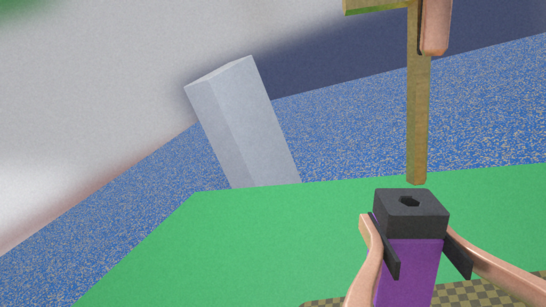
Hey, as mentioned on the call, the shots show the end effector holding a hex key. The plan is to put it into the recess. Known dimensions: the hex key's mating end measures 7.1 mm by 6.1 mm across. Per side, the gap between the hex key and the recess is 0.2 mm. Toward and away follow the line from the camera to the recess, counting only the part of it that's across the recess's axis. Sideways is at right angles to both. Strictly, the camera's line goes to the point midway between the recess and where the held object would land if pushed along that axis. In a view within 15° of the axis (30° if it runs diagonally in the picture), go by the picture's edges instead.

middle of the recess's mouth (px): (410, 200)
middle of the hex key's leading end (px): (416, 181)
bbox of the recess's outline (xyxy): [400, 196, 420, 205]
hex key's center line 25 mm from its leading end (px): (417, 113)
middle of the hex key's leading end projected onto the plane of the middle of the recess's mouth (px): (412, 204)
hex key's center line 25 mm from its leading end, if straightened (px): (428, 111)
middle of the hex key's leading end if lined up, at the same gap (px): (413, 178)

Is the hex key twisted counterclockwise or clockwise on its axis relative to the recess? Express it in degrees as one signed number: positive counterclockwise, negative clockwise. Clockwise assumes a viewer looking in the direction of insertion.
-2

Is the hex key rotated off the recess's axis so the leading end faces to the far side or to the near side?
far side

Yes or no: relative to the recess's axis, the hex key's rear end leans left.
yes

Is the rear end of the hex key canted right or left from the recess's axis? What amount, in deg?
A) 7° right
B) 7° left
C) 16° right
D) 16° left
B

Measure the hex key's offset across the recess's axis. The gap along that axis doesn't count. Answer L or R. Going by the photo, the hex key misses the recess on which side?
R

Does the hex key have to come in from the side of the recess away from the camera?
No
